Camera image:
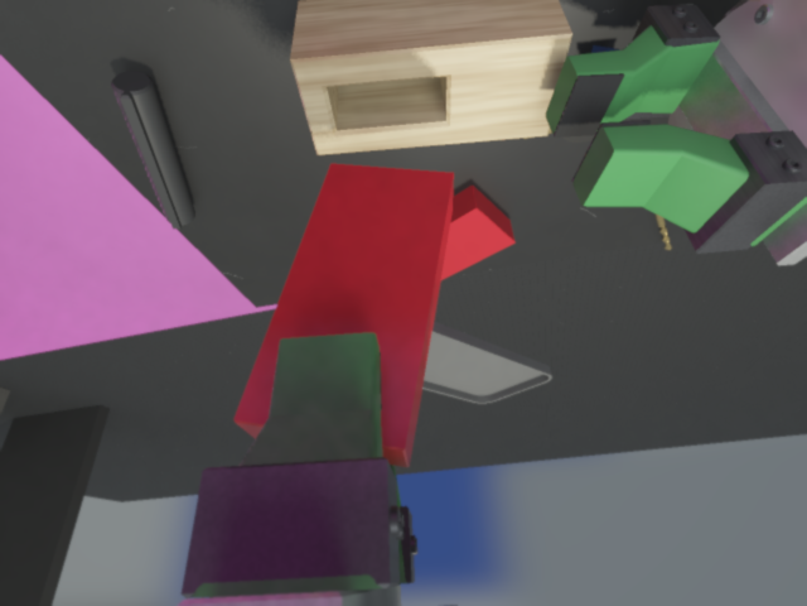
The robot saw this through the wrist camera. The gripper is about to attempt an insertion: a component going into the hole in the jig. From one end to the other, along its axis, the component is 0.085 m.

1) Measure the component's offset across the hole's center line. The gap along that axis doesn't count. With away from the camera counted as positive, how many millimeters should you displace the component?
-7.7 mm
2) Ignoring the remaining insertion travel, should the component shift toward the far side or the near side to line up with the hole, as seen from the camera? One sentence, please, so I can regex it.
It should shift toward the near side.
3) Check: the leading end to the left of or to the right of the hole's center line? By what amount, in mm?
Right, 0.4 mm
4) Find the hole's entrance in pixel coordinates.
(389, 107)
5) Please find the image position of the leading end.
(393, 186)
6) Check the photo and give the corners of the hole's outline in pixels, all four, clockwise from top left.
(326, 89), (447, 78), (446, 123), (336, 133)
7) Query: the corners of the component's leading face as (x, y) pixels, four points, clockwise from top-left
(332, 163), (452, 172), (451, 208), (341, 198)
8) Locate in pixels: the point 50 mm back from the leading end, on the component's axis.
(358, 317)
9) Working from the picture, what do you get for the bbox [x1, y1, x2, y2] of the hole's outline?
[326, 78, 447, 133]
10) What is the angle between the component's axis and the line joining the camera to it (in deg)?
46°
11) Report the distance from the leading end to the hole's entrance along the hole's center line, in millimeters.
30.2 mm
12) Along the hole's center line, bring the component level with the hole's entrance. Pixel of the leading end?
(390, 125)
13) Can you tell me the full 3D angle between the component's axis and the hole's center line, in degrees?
13°
